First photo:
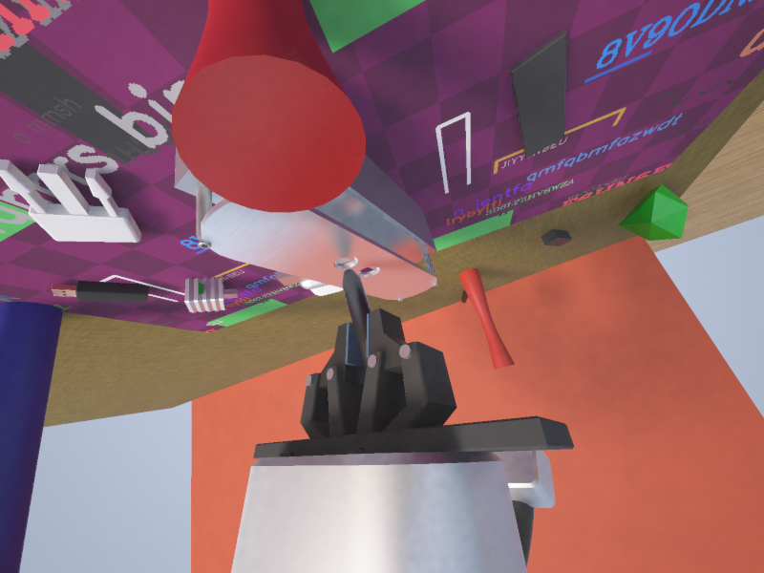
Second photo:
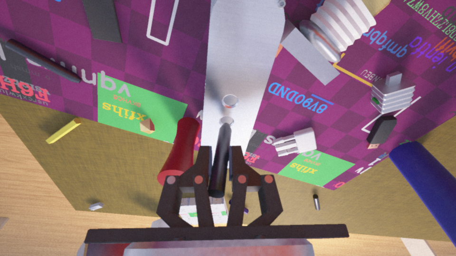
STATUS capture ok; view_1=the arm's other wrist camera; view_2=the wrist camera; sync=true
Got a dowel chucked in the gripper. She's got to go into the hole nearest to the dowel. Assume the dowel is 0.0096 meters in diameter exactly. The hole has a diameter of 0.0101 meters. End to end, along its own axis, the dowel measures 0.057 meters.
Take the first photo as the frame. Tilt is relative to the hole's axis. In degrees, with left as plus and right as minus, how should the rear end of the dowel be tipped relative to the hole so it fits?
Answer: +3°

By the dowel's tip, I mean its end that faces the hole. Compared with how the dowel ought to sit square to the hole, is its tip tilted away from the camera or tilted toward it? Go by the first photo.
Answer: Away from the camera

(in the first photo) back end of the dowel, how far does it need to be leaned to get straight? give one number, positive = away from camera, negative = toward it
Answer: +4°
